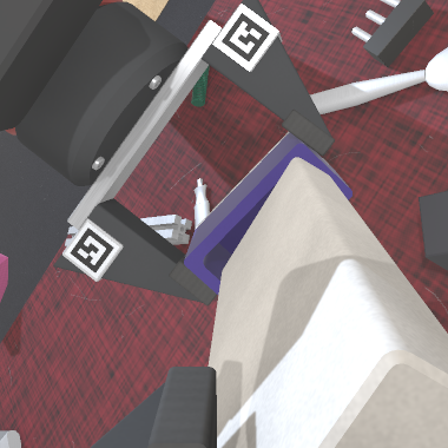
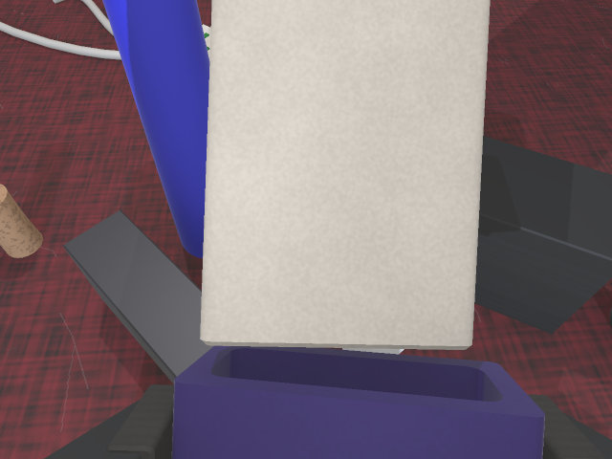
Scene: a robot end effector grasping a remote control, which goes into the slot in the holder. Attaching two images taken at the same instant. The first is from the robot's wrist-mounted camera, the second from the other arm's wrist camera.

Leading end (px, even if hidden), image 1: (275, 226)
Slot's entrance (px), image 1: (267, 228)
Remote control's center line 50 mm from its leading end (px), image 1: (284, 284)
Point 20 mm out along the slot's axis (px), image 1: (269, 246)
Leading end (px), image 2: (334, 337)
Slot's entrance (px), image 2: (351, 371)
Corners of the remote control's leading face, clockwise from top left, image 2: (214, 326), (440, 330), (469, 350), (204, 345)
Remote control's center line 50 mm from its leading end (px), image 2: (346, 68)
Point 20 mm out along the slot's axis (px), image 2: (356, 263)
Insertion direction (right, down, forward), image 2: [-0.04, 1.00, 0.03]
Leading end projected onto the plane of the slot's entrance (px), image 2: (333, 368)
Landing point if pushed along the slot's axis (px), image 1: (275, 221)

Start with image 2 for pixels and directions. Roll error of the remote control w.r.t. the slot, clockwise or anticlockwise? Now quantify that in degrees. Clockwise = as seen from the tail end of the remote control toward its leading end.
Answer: Anticlockwise, 12.4°

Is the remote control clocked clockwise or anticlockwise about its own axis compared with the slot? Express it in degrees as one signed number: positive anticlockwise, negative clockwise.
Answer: +12.4

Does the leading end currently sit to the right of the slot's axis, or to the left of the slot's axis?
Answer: Left

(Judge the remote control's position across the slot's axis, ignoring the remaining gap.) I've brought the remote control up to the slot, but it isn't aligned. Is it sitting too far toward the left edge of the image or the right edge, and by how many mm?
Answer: The left edge, 3 mm

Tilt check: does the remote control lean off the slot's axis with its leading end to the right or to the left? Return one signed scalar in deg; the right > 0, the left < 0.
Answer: 0.0

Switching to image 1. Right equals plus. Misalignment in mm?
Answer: 3 mm

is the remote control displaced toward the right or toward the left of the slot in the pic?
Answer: toward the right
